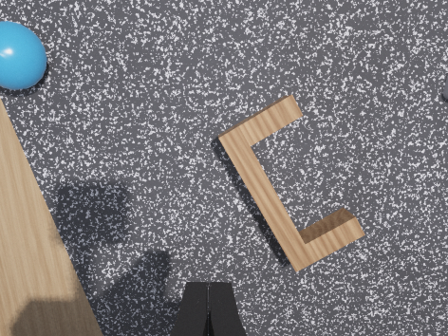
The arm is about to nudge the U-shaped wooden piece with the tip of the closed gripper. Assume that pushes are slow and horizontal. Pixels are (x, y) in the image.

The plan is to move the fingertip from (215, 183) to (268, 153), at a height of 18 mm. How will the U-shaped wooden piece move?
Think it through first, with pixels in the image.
In the image, it goes mostly right.
The center of mass is at (280, 190).
The push's line passes above the center of mass.
Pushing right, above the center of mass, turns it clockwise.
Answer: It slides, and turns clockwise by about 25° (seen from above).
